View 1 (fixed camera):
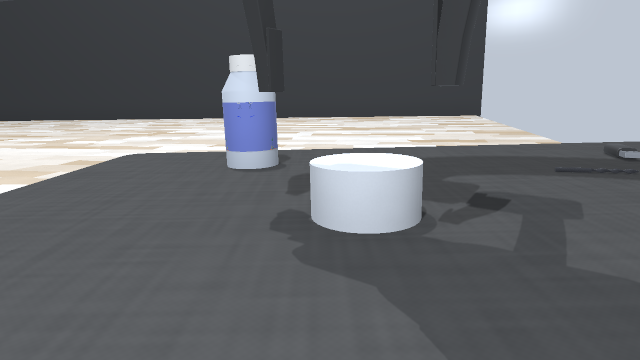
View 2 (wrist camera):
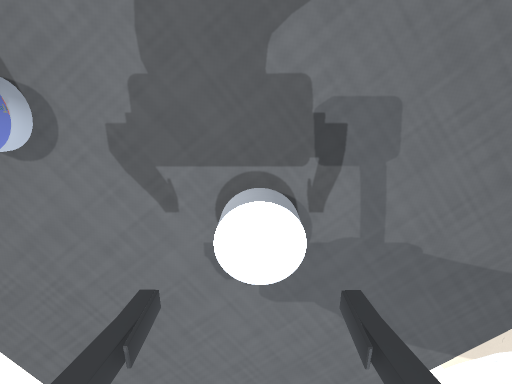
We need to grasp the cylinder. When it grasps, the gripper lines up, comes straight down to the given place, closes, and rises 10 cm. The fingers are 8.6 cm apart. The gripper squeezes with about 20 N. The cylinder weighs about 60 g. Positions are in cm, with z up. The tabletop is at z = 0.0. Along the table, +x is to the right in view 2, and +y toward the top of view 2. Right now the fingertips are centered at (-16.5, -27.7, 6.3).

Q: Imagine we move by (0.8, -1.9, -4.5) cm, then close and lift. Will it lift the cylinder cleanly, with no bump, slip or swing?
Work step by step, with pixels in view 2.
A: Open fingertips: (199, 276) and (328, 276)
Their height above the table: 1.7 cm
Way in: clear.
The fingers overlap it by 1.0 cm from their tips.
They only catch its edge, so the first finger pushes it aside.
Answer: No
